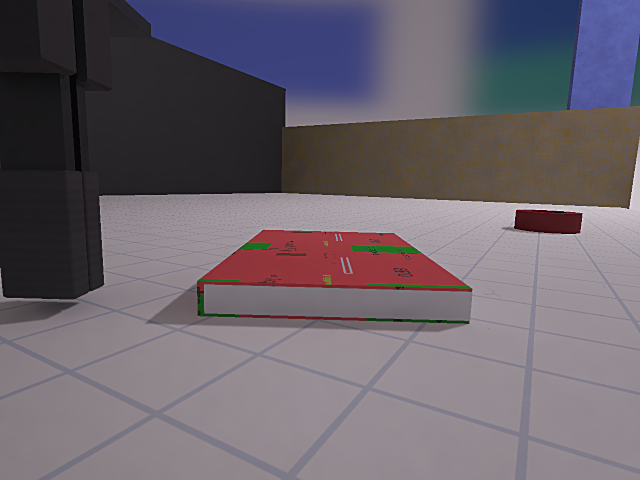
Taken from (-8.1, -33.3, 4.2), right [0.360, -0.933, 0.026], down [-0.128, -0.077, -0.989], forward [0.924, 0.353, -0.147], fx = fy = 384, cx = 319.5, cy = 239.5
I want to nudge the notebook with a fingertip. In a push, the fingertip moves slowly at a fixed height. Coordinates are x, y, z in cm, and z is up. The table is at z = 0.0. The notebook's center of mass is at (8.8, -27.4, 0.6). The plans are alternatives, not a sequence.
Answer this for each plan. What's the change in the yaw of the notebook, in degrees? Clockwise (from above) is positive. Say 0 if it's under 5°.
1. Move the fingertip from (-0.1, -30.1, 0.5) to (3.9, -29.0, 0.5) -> 0
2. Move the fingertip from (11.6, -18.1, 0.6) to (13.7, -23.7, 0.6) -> 19
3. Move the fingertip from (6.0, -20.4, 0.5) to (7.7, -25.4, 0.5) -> 0
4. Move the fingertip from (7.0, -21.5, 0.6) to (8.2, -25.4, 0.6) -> 0
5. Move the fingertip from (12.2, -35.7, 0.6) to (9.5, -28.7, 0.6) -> 0
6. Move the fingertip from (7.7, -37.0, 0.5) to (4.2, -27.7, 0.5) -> 38
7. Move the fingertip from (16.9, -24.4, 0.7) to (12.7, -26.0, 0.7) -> 0
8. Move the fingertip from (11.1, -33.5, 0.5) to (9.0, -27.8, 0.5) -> 0
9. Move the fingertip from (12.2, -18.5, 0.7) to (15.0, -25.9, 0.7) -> 32
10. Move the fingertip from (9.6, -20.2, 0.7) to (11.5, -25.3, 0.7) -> 22
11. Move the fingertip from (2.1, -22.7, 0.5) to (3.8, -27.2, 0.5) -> -18
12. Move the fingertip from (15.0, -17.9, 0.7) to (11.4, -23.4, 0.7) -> 14
